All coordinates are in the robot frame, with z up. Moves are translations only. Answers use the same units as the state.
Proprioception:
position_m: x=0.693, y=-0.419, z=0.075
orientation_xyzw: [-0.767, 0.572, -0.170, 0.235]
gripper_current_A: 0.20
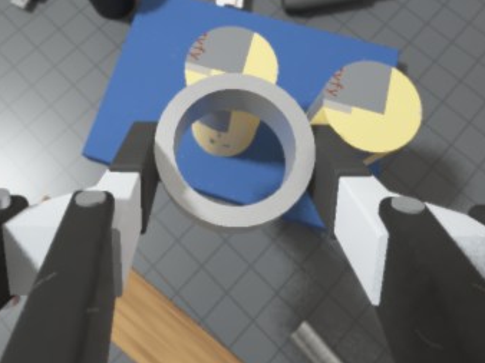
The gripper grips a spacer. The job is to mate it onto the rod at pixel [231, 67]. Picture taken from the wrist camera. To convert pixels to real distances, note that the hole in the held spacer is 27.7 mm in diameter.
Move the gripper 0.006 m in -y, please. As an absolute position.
x=0.693, y=-0.425, z=0.075
